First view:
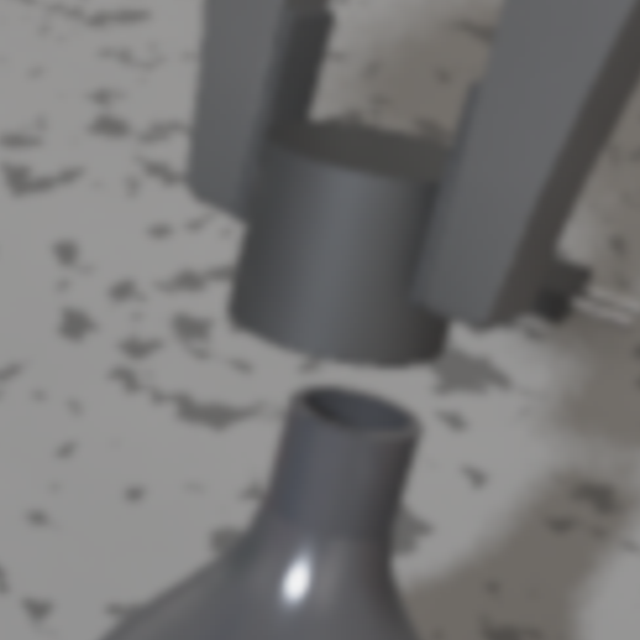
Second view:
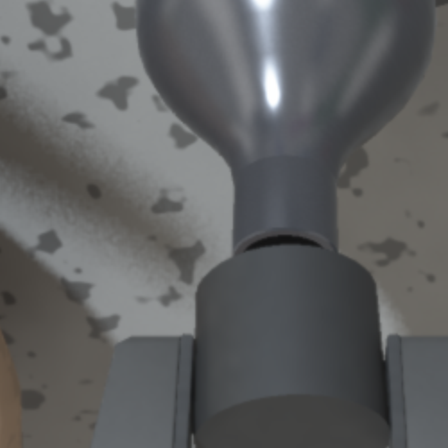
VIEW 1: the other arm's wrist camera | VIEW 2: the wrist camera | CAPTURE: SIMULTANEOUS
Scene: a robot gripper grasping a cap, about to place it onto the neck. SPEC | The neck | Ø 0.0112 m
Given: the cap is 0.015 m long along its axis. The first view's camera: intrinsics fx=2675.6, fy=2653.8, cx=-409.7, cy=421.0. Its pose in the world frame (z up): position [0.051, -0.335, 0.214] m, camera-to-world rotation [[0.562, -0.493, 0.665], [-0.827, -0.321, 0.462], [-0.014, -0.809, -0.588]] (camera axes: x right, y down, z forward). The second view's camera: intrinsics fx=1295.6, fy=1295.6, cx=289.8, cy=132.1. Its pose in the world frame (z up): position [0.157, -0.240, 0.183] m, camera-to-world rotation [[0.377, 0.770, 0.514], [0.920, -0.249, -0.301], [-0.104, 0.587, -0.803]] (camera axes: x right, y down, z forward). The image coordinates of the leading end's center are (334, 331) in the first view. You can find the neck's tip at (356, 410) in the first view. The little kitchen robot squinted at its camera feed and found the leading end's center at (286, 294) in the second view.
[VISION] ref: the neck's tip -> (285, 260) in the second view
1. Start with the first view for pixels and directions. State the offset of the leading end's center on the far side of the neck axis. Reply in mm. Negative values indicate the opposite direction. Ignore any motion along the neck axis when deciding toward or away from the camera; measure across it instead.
-4

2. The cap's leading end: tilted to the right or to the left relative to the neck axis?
right

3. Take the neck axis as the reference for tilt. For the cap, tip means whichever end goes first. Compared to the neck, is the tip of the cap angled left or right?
Right.

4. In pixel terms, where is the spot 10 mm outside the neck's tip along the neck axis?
(387, 299)

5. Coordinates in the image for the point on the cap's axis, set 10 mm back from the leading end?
(361, 214)

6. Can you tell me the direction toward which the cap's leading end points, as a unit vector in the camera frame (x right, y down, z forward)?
[-0.11, 0.93, 0.36]

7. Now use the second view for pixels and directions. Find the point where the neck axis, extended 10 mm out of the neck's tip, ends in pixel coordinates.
(284, 344)

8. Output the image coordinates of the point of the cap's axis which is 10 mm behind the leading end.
(290, 387)

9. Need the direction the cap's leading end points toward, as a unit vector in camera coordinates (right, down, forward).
[-0.04, -0.77, 0.64]

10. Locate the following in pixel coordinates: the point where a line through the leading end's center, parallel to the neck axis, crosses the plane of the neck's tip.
(286, 229)

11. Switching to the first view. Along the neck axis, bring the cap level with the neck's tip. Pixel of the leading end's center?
(311, 416)
